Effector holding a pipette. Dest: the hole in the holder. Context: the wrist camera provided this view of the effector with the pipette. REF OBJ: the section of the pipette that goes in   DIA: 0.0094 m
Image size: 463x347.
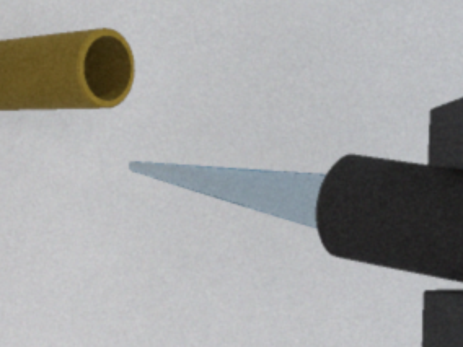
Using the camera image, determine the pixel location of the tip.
[131, 166]

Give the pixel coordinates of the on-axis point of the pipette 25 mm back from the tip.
[232, 185]

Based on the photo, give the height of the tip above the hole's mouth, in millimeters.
2.2

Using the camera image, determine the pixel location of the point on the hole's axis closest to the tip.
[115, 67]

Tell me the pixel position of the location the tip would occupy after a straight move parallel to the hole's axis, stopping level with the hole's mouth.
[124, 165]

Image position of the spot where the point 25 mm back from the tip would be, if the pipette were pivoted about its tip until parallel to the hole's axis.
[231, 170]

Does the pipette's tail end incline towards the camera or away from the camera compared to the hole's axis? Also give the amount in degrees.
1° away

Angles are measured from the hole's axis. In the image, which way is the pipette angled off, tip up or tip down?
Tip up

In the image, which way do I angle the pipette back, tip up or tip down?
Tip down

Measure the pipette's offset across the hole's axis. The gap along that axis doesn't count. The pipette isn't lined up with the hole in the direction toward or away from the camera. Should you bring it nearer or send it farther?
Nearer

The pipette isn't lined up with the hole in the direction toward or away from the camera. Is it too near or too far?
Too far

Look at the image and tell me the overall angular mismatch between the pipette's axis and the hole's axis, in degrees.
6
